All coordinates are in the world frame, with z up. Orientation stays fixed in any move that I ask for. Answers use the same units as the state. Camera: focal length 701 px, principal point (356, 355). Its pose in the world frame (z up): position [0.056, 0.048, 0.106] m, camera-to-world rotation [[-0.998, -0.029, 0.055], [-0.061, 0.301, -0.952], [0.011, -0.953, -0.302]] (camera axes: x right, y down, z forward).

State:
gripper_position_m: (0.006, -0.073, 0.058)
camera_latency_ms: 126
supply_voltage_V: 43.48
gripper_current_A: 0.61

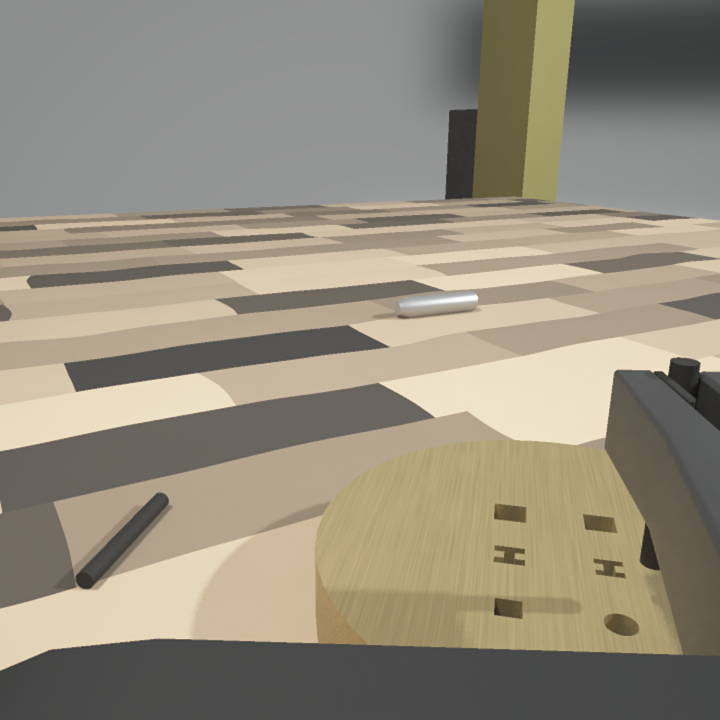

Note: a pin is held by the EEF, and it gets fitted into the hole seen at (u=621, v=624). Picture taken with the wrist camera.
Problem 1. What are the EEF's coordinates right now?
(0.006, -0.073, 0.058)
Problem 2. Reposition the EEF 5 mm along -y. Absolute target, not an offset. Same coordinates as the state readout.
(0.006, -0.078, 0.058)
